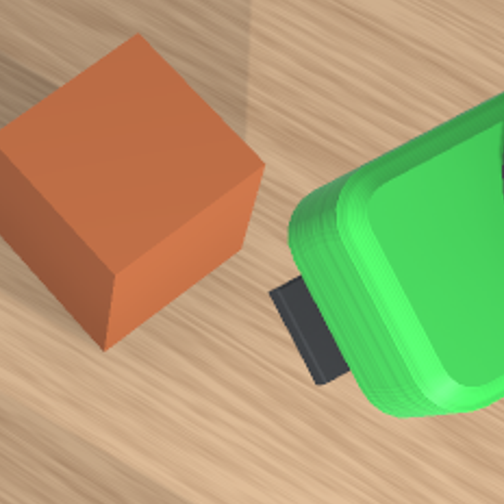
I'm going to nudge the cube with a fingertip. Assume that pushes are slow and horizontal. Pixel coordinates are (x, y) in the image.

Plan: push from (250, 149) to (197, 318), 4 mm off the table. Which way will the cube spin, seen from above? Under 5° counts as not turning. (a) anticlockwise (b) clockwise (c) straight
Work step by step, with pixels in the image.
In the image, it goes mostly down.
The center of mass is at (120, 195). Projected to the push's height, it's at (116, 230).
The push's line passes right of the center of mass.
Pushing down, right of the center of mass, turns it clockwise.
Answer: b
